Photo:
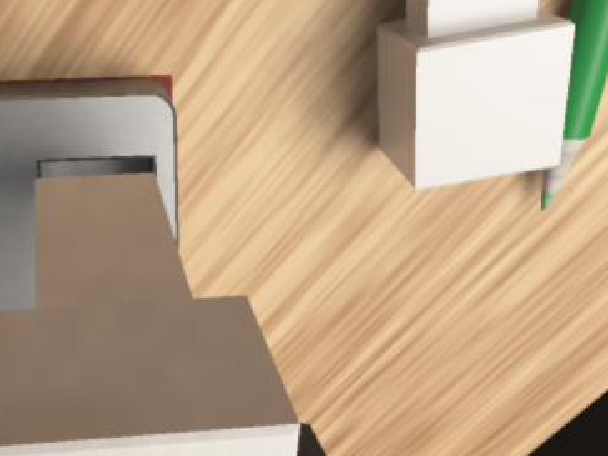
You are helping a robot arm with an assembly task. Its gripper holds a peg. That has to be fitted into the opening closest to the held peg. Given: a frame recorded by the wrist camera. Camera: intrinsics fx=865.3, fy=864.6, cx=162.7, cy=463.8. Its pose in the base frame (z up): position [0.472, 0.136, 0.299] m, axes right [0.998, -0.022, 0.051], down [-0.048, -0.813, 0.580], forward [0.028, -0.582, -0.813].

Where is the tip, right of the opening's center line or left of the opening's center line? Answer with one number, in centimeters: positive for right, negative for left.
0.02

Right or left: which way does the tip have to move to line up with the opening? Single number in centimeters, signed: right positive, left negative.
-0.02

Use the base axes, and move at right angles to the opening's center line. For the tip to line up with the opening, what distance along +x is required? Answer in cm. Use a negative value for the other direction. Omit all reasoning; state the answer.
-0.03

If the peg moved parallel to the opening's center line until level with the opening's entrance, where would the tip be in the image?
[99, 190]

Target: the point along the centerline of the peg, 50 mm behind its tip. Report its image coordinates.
[109, 302]

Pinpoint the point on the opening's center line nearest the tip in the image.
[97, 228]

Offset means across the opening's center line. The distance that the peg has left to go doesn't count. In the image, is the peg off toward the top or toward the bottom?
Top

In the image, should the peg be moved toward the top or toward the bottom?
Bottom

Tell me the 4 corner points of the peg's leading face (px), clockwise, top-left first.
[40, 181], [149, 175], [150, 245], [47, 251]

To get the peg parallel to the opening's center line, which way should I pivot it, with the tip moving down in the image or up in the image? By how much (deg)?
down, 9°

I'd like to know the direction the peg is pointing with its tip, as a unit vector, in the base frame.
[-0.06, 0.05, -1.00]

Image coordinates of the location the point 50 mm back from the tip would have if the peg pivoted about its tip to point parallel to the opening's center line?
[92, 268]

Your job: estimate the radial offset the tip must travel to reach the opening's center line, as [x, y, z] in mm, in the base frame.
[-0.3, -3.6, 0.4]

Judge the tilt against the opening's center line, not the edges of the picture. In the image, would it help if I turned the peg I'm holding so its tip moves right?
Yes

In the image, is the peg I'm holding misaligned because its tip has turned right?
No

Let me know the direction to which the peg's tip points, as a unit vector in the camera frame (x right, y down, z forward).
[-0.11, -0.61, 0.78]

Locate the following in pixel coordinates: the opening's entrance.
[98, 202]

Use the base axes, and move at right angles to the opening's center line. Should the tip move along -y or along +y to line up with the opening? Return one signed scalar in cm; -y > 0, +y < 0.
0.36

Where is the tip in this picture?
[97, 214]

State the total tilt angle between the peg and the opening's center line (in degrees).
10°
